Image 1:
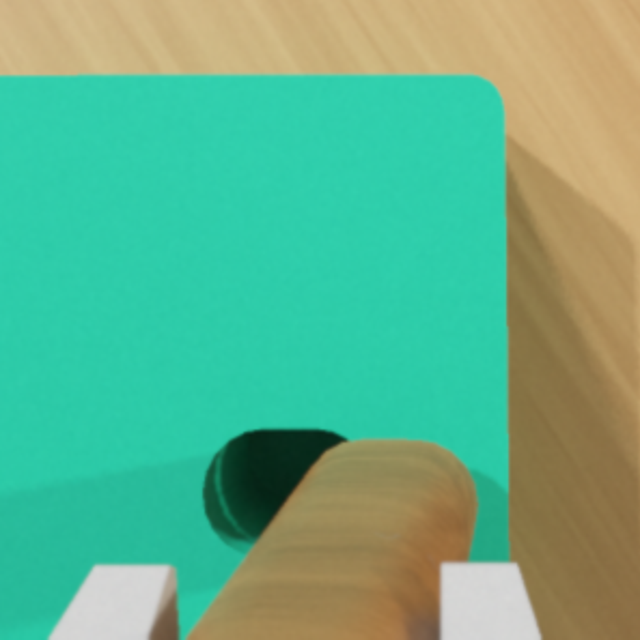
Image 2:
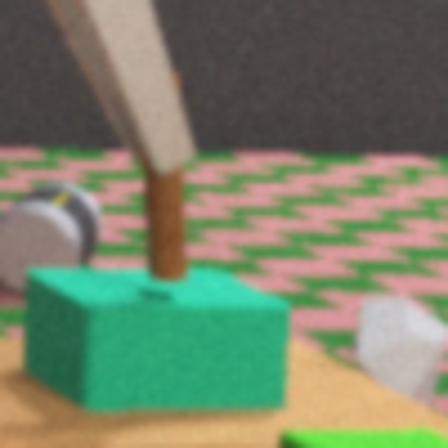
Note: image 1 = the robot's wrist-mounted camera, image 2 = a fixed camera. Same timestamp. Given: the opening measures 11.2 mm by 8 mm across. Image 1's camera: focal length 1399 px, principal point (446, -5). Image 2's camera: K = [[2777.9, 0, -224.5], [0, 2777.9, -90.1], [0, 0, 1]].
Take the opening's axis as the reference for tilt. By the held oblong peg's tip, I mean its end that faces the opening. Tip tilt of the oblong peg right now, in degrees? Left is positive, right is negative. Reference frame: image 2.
-5°
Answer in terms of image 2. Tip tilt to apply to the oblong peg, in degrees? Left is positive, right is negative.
+5°
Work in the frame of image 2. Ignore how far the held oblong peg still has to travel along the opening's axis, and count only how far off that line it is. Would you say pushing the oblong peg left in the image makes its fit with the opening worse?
No
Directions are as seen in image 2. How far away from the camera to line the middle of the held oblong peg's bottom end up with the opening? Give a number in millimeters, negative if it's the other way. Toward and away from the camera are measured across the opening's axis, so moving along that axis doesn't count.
+6
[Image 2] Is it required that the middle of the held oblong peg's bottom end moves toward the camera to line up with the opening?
No
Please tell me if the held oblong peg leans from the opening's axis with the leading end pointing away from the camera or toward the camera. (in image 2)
Toward
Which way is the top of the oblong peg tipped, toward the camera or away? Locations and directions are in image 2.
away
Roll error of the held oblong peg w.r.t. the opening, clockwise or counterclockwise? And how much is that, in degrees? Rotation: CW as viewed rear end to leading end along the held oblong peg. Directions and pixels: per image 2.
0°
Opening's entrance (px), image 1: (288, 492)
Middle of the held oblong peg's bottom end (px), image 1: (389, 503)
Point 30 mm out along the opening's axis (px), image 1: (212, 607)
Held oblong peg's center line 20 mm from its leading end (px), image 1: (341, 610)
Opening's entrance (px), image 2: (154, 294)
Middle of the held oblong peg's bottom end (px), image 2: (167, 278)
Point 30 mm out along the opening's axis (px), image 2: (161, 160)
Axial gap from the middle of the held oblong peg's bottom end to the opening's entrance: 5 mm
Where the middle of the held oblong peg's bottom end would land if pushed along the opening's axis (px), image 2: (166, 300)
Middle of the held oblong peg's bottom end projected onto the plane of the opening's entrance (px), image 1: (392, 490)
